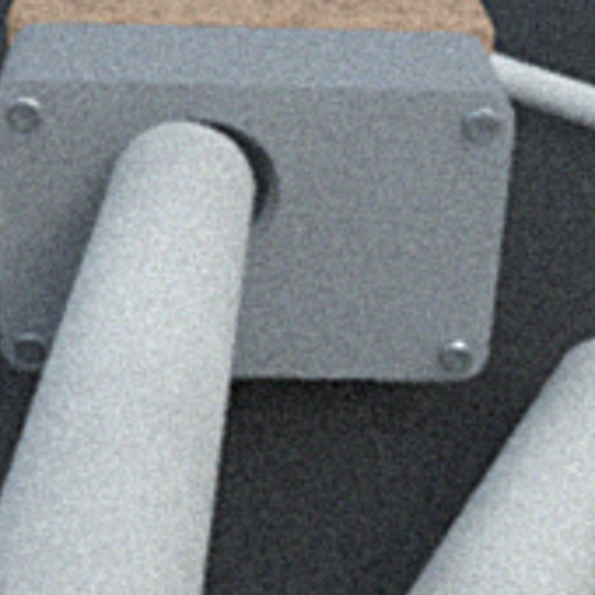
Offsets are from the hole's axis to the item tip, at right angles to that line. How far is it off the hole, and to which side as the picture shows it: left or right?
2.8 mm to the left
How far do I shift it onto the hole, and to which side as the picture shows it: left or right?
2.8 mm to the right
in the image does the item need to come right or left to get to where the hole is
right
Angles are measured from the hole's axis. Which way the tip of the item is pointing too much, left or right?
It points too much to the right.
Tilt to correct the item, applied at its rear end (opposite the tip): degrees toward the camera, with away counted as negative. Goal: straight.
-2°
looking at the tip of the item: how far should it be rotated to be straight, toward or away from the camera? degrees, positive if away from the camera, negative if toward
-2°
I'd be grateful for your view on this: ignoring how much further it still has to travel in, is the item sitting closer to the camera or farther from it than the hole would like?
closer
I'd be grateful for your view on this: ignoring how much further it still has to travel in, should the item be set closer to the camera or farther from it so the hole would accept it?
farther
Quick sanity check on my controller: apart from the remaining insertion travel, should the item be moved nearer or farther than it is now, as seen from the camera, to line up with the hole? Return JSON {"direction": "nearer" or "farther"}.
{"direction": "farther"}
